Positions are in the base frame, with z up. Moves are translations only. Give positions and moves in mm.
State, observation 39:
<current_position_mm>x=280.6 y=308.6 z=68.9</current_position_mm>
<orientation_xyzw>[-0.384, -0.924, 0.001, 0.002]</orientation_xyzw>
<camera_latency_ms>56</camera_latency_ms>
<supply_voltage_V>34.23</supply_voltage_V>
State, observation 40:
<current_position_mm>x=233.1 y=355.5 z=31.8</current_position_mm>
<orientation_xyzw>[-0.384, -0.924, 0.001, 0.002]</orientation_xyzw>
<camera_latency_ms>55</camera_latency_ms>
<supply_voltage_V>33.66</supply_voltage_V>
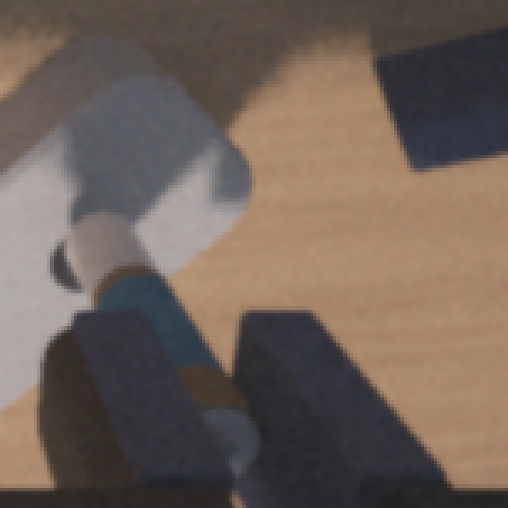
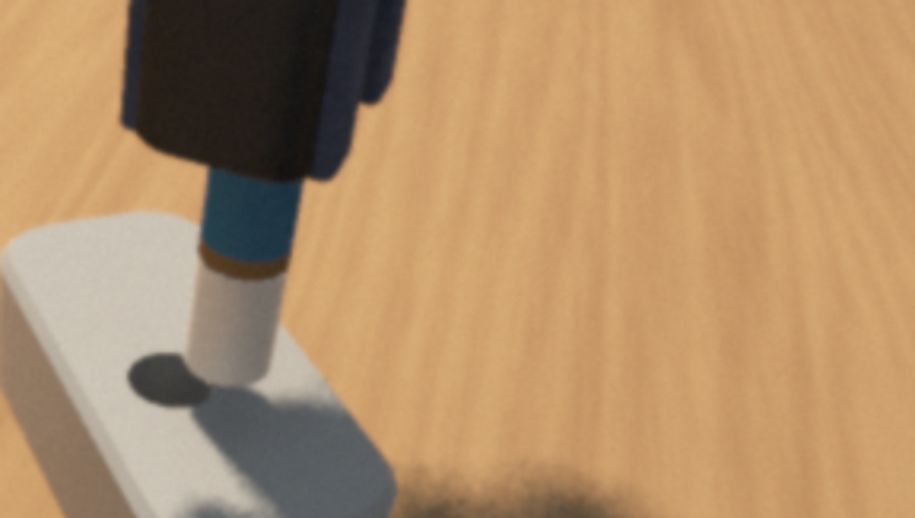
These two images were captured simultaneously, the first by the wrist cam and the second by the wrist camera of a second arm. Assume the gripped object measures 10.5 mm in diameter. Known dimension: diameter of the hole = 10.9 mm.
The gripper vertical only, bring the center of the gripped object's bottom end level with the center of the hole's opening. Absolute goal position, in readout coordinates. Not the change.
x=233.1 y=355.5 z=26.2
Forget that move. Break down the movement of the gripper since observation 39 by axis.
x=-47.5 y=46.9 z=-37.1
